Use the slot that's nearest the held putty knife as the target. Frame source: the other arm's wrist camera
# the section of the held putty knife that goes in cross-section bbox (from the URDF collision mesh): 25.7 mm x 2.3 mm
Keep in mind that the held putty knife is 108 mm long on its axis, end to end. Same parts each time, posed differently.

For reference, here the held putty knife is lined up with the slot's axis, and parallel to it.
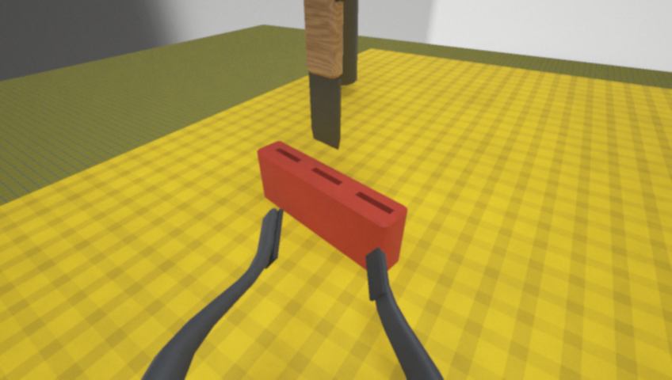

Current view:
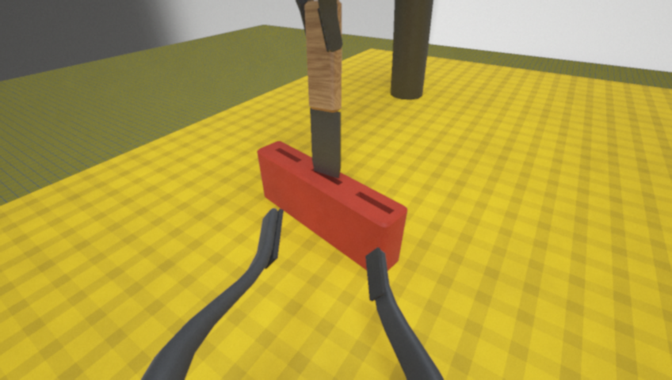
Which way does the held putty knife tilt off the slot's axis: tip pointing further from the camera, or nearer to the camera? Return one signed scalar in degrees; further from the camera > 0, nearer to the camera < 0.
-10
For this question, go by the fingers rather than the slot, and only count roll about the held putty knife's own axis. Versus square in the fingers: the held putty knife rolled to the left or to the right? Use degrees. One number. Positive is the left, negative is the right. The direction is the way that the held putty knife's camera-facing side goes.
-24
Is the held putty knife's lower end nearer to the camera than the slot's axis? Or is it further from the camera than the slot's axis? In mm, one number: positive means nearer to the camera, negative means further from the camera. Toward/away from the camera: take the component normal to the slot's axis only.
0.0
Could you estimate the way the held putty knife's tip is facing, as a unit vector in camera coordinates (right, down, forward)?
[0.02, 0.89, 0.45]
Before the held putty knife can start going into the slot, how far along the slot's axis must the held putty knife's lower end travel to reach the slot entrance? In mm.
1.6 mm

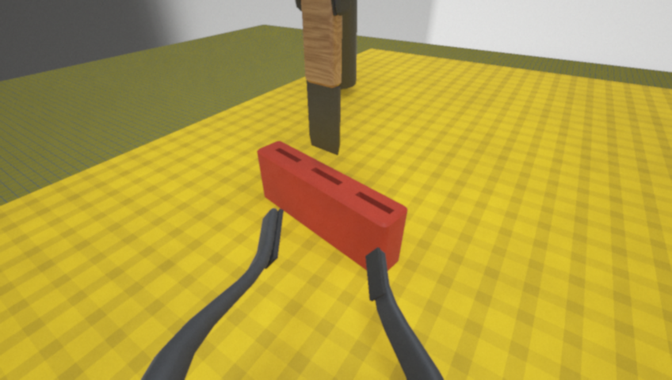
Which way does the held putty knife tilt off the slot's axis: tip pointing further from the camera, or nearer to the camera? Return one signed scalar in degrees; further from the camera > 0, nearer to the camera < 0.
0
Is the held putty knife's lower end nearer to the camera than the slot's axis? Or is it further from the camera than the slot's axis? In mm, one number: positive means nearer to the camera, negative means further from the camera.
-2.9
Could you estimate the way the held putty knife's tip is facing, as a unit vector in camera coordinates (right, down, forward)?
[0.01, 0.80, 0.60]
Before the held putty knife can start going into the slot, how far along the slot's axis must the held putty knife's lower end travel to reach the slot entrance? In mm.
19.9 mm
